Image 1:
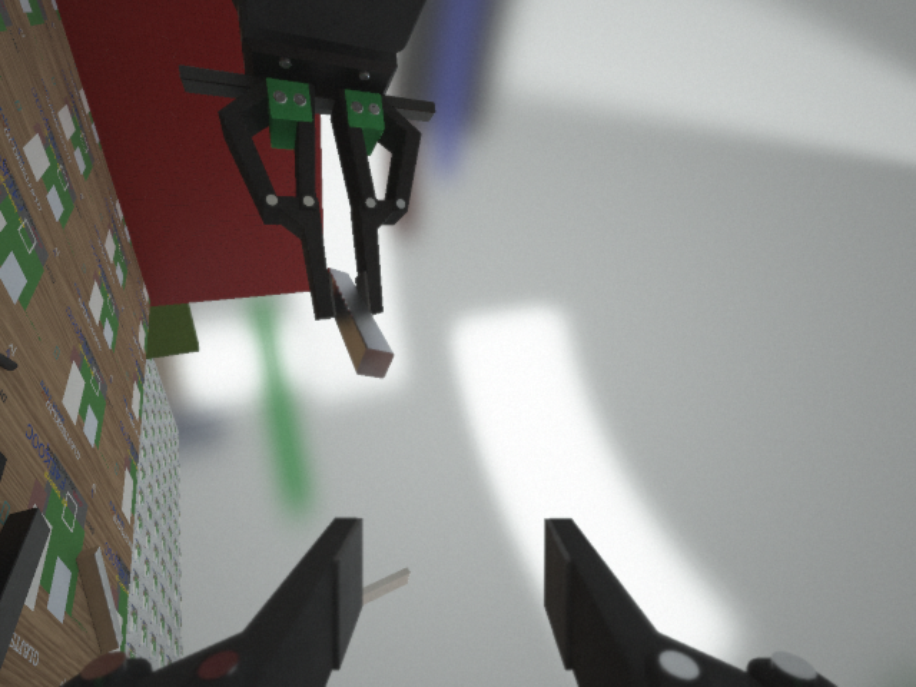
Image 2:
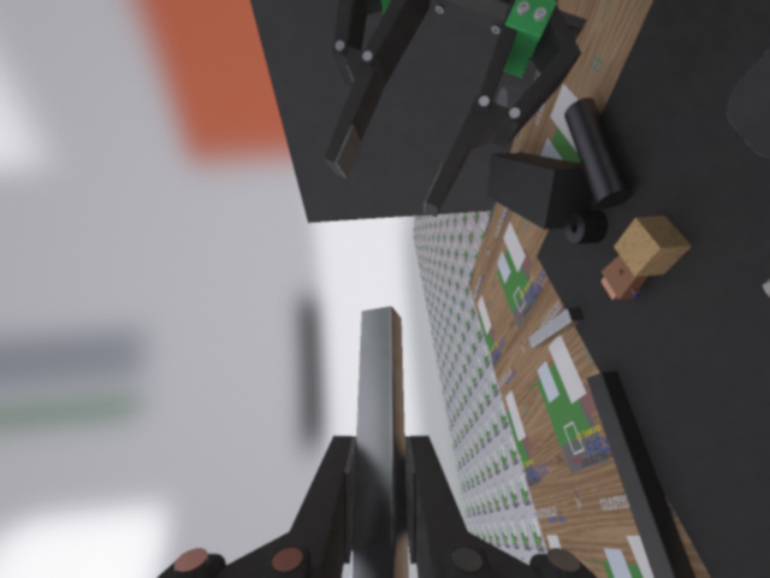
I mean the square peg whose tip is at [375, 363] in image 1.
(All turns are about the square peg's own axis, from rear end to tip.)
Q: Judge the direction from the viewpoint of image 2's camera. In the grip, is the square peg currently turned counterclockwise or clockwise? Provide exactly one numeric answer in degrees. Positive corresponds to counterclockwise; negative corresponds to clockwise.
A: 21
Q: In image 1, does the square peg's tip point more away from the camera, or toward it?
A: toward
